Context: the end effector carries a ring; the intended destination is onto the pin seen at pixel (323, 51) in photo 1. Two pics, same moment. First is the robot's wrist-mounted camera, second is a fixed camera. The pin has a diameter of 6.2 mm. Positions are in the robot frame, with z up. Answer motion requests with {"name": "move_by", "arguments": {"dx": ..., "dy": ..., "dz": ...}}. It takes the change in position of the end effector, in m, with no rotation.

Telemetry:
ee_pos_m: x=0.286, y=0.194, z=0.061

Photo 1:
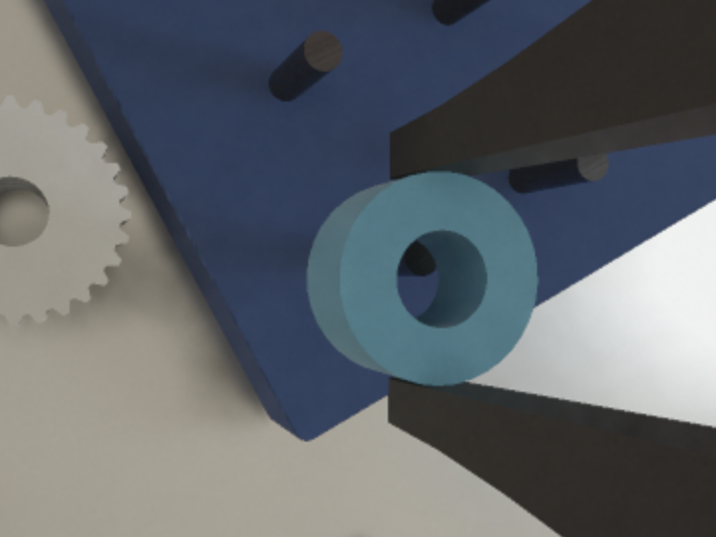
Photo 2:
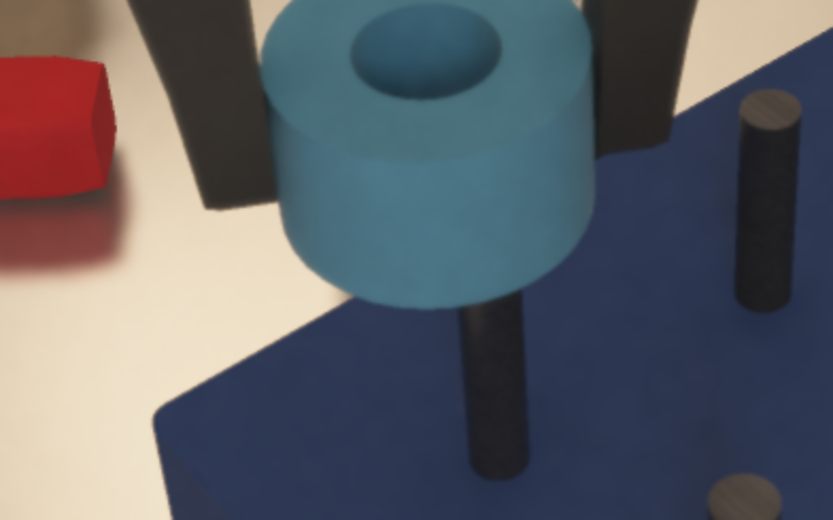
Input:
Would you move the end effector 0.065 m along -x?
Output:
{"name": "move_by", "arguments": {"dx": -0.065, "dy": 0.000, "dz": 0.000}}
